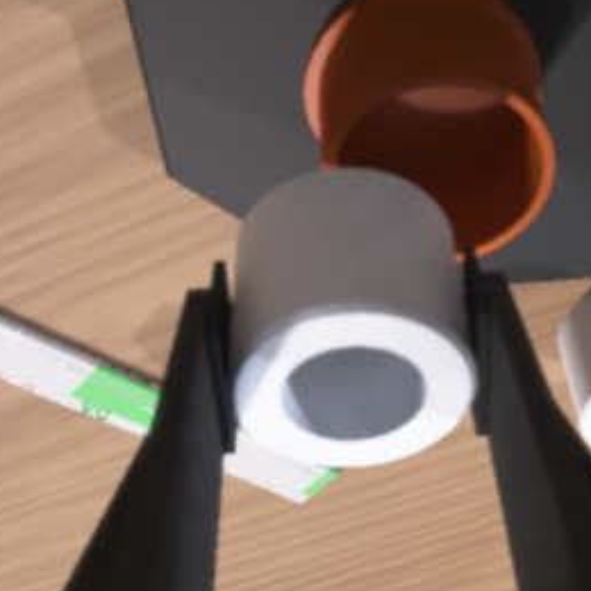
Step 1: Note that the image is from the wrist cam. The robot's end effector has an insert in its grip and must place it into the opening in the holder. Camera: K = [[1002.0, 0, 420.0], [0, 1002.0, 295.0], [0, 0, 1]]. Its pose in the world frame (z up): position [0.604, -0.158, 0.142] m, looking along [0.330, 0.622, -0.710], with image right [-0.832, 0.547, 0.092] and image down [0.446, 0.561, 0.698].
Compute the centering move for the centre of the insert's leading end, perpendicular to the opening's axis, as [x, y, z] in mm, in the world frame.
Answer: [-11.0, 8.0, 0.0]
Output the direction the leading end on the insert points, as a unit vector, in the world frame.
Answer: [0.00, 0.00, -1.00]
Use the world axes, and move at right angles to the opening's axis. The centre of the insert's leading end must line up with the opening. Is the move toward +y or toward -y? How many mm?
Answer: 8 mm +y
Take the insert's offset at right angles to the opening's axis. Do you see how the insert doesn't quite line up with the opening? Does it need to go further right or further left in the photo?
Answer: It needs to go further right.
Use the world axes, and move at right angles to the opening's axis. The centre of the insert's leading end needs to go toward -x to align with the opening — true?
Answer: yes
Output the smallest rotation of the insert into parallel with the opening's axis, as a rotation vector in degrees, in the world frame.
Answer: [0, 0, 0]
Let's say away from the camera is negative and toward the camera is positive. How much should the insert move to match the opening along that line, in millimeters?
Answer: -2 mm
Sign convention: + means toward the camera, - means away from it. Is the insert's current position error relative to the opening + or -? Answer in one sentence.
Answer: The error is +.
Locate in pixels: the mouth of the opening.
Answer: [438, 178]
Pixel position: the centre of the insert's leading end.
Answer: [345, 255]
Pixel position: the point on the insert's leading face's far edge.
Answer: [357, 329]
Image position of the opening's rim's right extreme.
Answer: [543, 166]
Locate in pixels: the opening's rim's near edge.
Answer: [431, 87]
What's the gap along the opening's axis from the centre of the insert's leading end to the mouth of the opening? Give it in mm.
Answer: 15 mm
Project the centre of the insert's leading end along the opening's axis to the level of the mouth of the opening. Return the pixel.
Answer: [341, 180]
